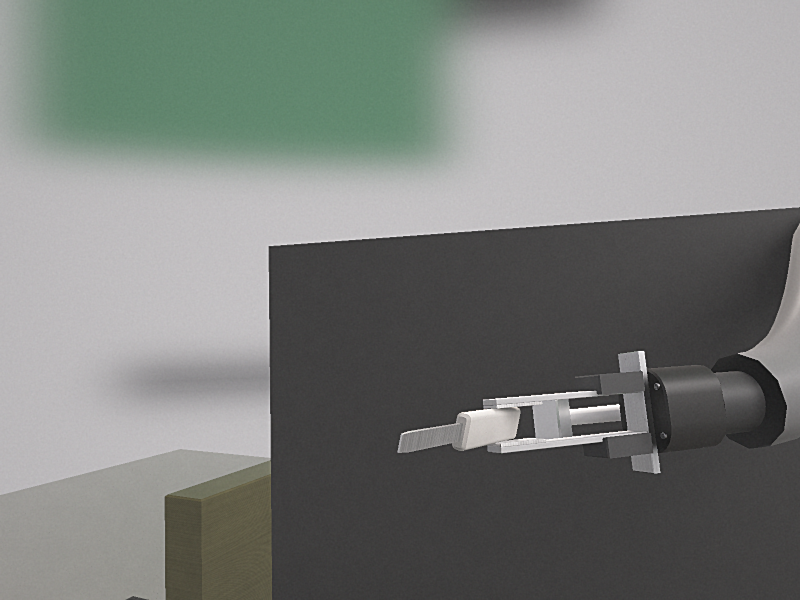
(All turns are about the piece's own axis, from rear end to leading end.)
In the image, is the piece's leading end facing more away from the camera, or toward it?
toward
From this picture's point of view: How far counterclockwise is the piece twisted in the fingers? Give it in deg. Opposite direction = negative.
-18
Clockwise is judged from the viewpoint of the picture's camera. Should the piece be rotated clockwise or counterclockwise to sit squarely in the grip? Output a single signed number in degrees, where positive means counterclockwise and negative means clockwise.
18
